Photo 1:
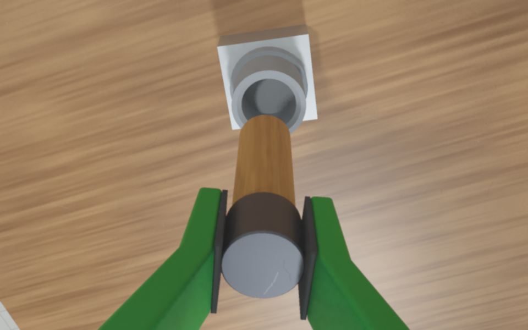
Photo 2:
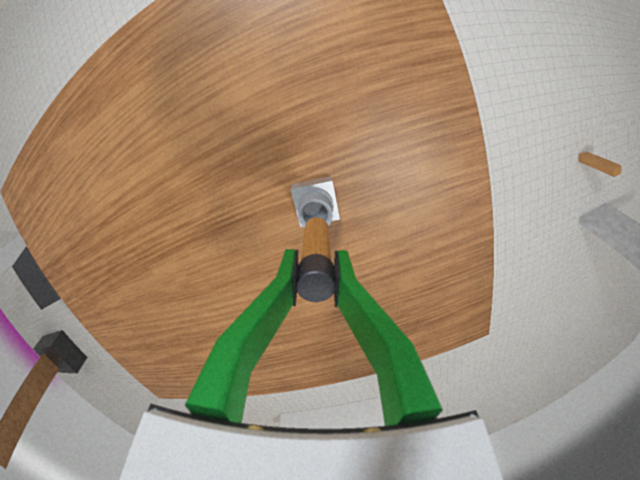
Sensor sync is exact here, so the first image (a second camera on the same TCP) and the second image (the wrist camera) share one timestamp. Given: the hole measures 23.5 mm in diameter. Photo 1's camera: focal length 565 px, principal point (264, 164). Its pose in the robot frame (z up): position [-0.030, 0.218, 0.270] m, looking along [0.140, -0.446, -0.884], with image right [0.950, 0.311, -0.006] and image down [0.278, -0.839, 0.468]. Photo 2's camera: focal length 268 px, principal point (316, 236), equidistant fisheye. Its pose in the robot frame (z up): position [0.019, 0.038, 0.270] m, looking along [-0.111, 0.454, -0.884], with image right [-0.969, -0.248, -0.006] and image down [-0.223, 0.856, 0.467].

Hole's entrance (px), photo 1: (268, 106)
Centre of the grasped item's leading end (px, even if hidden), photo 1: (264, 136)
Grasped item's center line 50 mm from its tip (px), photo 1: (263, 206)
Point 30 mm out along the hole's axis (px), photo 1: (268, 136)
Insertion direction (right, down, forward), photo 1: [0.01, -0.47, 0.88]
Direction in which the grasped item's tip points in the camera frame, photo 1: [0.01, -0.47, 0.88]
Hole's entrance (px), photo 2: (315, 215)
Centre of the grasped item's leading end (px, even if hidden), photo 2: (316, 227)
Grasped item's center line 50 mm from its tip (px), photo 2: (316, 260)
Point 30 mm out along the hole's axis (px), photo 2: (314, 230)
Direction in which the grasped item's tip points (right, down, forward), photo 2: [0.01, -0.46, 0.89]
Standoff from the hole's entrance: 27.1 mm
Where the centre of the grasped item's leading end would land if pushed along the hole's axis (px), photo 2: (316, 214)
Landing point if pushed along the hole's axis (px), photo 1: (265, 109)
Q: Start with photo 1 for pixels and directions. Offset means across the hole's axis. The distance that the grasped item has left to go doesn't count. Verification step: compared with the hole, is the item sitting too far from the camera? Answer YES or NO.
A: YES
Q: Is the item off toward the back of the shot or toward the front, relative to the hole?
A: Toward the back
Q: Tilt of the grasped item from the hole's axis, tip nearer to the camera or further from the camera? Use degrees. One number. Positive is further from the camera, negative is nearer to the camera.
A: 0
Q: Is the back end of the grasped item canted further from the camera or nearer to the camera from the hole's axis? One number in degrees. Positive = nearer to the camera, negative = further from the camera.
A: 0
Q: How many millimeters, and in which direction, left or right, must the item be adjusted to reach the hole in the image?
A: 1.5 mm, right
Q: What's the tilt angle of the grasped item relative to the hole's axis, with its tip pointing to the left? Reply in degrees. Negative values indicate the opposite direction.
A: 0
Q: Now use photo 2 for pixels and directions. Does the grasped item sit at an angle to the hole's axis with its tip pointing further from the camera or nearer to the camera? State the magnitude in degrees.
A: 0°
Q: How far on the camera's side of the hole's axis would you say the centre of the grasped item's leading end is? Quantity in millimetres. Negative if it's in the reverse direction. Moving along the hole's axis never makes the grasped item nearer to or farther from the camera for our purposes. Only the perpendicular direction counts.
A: 1.4
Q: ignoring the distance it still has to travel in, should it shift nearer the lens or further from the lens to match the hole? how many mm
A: further from the lens, 1.4 mm
